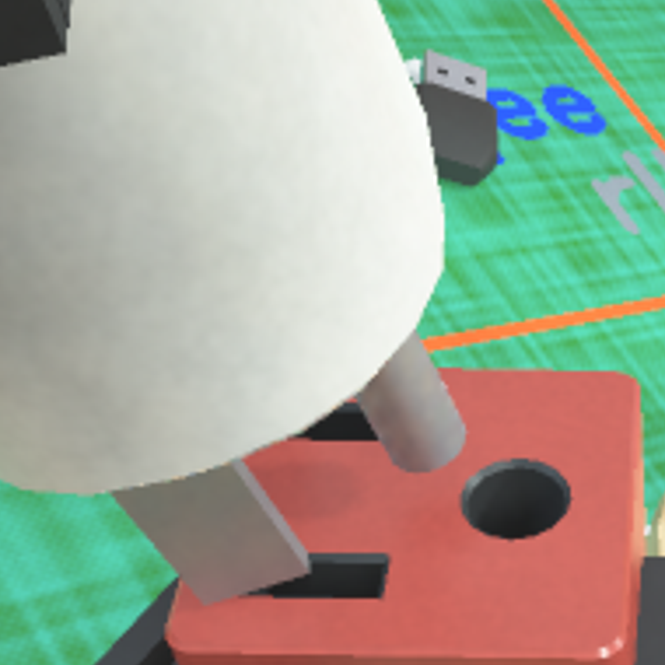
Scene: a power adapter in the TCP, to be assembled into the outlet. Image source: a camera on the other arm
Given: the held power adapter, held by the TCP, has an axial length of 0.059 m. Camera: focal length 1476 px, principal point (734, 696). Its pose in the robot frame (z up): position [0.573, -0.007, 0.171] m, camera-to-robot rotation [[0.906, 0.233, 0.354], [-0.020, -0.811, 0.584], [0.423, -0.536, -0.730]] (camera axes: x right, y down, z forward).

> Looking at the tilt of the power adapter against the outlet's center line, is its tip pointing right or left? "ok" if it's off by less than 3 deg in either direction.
Right

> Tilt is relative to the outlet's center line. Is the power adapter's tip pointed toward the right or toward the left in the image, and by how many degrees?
Toward the right, 13°

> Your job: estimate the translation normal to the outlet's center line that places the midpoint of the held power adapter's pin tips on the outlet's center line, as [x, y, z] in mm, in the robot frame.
[4.1, 0.2, 1.8]

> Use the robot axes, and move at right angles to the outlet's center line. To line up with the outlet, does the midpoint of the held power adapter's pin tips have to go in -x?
No

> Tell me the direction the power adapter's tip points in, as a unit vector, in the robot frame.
[0.59, 0.06, -0.81]

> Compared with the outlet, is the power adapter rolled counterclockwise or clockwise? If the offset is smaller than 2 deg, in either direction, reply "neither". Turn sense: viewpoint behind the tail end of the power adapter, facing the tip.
Counterclockwise

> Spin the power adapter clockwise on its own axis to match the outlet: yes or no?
Yes

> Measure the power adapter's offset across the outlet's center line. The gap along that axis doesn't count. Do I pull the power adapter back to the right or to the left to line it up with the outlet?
right

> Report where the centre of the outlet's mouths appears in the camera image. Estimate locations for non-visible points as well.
(418, 496)

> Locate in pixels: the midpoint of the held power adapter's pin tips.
(336, 477)

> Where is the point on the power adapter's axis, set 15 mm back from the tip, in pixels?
(215, 285)

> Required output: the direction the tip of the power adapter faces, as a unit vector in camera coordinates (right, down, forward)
[0.19, 0.53, 0.83]

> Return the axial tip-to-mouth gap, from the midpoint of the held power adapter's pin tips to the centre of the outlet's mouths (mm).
2

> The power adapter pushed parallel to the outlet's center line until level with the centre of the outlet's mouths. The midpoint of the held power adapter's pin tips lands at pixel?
(342, 499)
